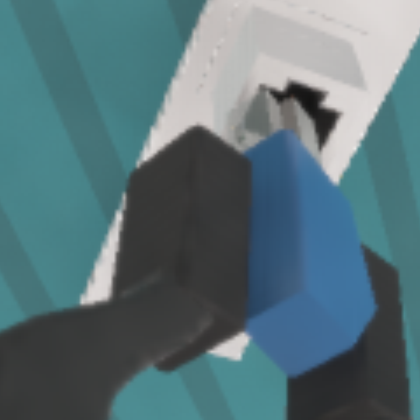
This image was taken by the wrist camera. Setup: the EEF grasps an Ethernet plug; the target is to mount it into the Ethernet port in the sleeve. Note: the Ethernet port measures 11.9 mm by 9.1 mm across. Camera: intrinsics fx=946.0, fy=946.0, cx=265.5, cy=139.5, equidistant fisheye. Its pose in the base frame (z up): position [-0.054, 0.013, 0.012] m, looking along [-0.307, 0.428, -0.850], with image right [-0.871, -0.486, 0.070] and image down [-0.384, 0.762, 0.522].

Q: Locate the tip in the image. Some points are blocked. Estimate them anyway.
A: (269,129)
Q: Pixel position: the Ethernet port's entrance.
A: (291,120)
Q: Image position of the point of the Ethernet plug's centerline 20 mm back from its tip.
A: (281,215)
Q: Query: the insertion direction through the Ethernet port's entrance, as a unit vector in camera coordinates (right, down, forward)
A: [-0.07, -0.52, 0.85]
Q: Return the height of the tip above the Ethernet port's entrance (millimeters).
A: 1.8
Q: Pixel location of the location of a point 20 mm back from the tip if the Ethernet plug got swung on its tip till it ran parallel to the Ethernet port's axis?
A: (281,215)
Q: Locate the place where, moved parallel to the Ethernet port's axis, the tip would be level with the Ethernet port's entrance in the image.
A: (268,122)
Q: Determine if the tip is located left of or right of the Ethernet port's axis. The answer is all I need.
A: Left
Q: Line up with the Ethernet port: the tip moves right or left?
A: Right
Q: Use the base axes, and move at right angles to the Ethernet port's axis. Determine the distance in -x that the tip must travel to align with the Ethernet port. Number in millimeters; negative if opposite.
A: 2.6
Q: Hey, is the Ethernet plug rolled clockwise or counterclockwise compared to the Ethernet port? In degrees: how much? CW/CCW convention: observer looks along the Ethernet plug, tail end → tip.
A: 32 deg clockwise
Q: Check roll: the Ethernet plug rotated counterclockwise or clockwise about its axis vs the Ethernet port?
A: Clockwise
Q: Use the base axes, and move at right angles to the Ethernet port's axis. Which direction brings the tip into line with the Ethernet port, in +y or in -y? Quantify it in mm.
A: 1.8 mm -y
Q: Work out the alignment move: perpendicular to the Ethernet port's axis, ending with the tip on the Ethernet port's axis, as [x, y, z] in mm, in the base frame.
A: [-2.6, -1.8, 0.0]
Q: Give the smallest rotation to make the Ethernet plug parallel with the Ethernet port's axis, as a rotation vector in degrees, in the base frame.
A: [0, 0, 0]
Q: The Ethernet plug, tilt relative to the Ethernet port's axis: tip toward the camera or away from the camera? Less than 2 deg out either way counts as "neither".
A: neither
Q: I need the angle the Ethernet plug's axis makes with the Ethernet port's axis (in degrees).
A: 0
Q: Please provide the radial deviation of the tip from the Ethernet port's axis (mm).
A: 3.2
